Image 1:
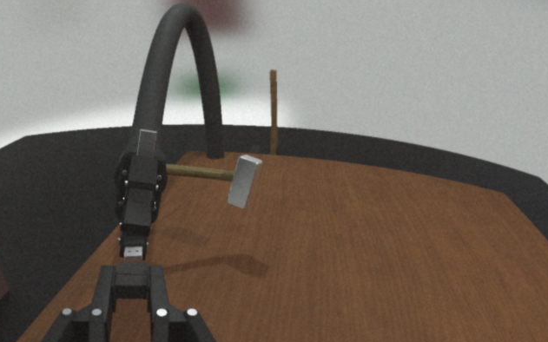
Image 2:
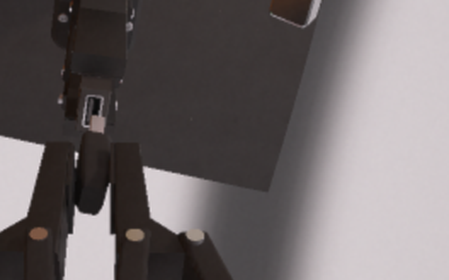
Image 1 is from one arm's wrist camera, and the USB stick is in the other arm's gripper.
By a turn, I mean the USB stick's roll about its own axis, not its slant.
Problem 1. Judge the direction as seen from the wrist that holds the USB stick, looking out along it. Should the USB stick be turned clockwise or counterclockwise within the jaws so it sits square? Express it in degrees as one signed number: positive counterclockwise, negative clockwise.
12
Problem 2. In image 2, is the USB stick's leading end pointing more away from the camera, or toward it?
away
